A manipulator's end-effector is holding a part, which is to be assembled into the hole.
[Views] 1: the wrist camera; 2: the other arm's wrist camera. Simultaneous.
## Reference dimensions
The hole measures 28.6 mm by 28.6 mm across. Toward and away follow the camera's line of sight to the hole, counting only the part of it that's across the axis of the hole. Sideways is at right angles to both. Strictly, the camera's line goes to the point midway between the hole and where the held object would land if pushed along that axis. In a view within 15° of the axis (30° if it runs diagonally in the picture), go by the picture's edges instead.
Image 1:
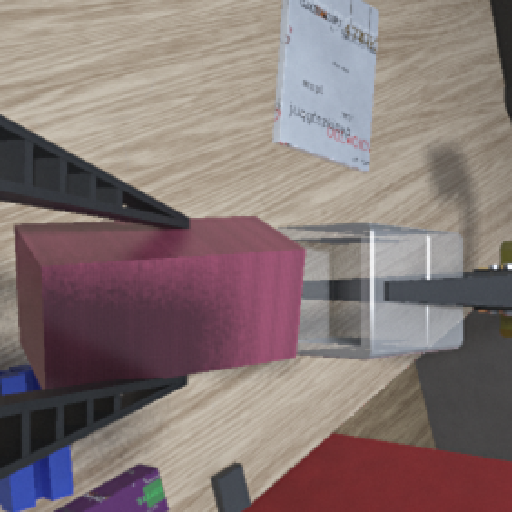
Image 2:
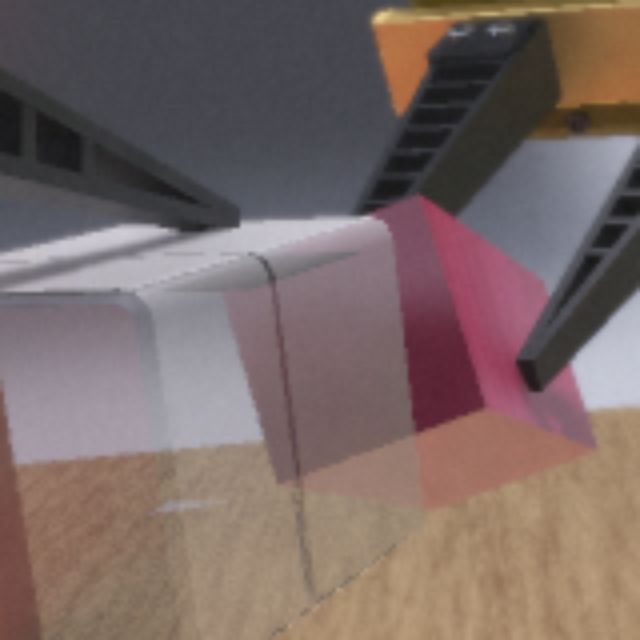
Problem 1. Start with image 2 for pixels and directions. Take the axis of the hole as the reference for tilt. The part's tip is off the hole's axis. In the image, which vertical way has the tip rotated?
Up
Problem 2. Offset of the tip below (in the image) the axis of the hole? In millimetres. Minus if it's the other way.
-1
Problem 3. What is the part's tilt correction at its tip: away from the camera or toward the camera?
The tip needs 12° away from the camera.
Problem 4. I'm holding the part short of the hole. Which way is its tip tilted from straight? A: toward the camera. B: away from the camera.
A
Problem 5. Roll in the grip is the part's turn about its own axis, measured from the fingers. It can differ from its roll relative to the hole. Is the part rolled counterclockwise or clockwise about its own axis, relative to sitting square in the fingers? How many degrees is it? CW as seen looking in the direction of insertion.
Clockwise, 21°
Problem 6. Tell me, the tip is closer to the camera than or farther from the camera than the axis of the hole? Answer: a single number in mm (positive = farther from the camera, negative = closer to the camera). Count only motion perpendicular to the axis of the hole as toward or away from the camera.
-2
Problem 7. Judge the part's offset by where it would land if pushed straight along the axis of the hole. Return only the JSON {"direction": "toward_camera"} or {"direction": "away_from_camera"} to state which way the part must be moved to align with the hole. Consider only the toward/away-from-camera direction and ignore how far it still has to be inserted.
{"direction": "away_from_camera"}
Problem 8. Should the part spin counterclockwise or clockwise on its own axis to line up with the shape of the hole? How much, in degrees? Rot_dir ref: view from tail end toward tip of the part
Counterclockwise, 19°
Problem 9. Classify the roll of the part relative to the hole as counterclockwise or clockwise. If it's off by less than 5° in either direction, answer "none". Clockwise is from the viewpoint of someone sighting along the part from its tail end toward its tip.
Clockwise
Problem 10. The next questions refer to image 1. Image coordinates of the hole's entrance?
[319, 290]
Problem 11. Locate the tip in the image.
[275, 284]
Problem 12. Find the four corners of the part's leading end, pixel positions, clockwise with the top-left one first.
[255, 215], [306, 249], [295, 358], [248, 315]
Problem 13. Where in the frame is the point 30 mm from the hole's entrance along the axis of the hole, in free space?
[237, 291]
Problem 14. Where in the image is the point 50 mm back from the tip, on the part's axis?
[62, 304]
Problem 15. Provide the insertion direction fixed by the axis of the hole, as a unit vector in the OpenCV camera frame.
[0.57, -0.02, 0.82]
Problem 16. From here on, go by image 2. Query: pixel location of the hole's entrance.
[263, 381]
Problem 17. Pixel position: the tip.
[348, 339]
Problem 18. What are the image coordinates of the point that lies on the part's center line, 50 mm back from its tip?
[475, 390]
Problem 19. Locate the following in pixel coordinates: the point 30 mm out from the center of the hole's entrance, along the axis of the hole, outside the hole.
[379, 330]
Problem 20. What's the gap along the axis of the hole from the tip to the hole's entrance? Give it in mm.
18 mm
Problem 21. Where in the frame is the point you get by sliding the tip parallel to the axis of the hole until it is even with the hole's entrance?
[274, 371]
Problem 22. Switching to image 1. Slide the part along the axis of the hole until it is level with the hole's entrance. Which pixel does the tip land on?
[322, 285]
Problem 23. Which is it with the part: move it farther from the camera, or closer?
Move it farther from the camera, 1 mm.
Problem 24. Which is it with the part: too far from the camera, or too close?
Too close to the camera, 1 mm.
